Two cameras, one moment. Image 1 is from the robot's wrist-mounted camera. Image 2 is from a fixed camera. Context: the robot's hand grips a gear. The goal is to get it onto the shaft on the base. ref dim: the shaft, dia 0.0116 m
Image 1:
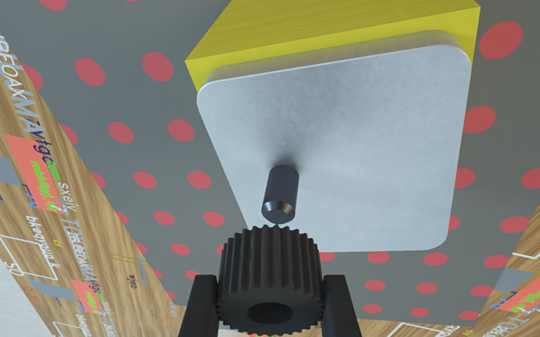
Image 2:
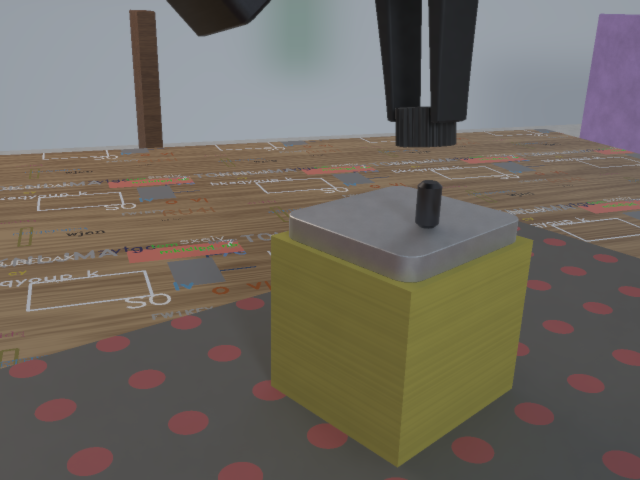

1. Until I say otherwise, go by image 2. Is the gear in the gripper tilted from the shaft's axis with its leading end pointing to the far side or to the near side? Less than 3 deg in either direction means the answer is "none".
near side
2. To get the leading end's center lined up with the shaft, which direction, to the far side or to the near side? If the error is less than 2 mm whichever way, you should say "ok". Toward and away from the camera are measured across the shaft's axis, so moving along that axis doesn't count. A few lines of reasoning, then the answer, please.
Image 2: leading end at (425, 145), shaft at (430, 181)
Image 1: leading end at (270, 254), shaft at (277, 217)
Let g be the gap along the axis, d the offset away from image 2's camera, and s the offset to the right in image 2
s ≈ -3.5 mm
In image 2 it looks 16.7 mm out along the axis: 0.97 g + 0.25 d = 16.7
In image 1 it looks -0.2 mm across the axis (right is positive): 0.82 d - 0.57 s = -0.2
Solving: g = 17.9 mm, d = -2.7 mm
So: far side
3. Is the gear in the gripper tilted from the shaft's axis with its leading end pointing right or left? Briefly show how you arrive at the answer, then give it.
Leading end at (425, 145)
10 mm back along its center line: (425, 122)
If it were straight, that would be at (427, 123)
The difference has a component of 1.9 px left
At about 2.22 px/mm, that's 1.9 / 2.22 = 0.9 mm
Its tail end leans asin(0.9 / 10) = 5° that way, so its leading end points right
So: right
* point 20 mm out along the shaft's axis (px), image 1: (268, 269)
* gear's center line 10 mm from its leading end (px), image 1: (270, 287)
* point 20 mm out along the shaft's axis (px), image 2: (433, 139)
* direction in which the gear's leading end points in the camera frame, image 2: [0.04, 0.98, 0.22]
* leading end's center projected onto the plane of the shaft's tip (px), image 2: (422, 182)
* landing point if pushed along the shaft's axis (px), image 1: (278, 208)
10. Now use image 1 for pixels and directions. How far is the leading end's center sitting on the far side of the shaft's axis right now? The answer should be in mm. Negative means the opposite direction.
-4.4
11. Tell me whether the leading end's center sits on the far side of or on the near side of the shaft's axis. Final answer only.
near side
